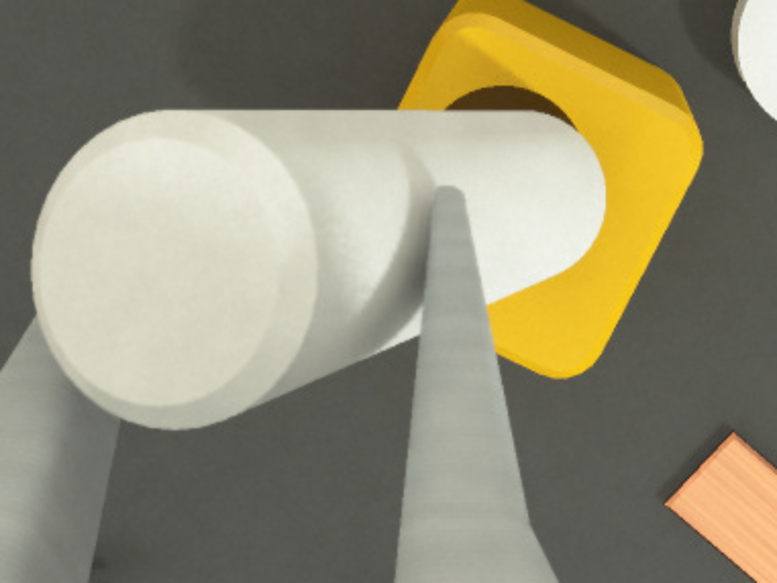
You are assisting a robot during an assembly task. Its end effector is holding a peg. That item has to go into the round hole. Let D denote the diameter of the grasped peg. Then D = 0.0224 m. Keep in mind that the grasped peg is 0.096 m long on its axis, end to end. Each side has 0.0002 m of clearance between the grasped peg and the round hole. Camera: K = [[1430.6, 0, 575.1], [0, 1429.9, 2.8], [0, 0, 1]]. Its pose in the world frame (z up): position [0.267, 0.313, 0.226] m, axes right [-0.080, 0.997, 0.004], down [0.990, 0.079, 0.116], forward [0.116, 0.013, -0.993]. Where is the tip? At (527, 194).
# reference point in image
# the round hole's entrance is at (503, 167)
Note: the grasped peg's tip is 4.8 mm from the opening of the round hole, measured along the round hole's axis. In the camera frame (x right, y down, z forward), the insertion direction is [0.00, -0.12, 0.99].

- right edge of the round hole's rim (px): (586, 166)
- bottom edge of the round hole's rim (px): (503, 247)
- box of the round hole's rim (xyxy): [420, 85, 585, 247]
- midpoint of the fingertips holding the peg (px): (295, 203)
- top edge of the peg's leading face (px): (531, 125)
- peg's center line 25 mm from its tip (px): (470, 206)
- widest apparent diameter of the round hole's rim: 165 px
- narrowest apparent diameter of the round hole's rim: 161 px
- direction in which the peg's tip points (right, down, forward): [0.24, 0.07, 0.97]
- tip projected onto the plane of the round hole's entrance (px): (528, 185)
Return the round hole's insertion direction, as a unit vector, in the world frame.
[0.00, 0.00, -1.00]
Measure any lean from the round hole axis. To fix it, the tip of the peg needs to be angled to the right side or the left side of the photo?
It needs to be angled to the left side.
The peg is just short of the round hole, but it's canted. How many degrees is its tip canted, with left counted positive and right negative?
-14°
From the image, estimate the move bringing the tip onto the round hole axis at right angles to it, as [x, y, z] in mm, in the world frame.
[-2.3, -3.7, 0.0]
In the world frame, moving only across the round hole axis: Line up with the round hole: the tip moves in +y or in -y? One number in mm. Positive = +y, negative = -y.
-4
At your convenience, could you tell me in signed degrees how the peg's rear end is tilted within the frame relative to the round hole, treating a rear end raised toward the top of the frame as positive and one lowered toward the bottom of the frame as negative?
+11°
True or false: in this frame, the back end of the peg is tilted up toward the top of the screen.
True
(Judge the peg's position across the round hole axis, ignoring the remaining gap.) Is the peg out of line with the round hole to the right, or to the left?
right
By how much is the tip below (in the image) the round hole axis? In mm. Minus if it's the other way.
3
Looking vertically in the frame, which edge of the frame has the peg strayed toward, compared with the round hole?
The bottom edge
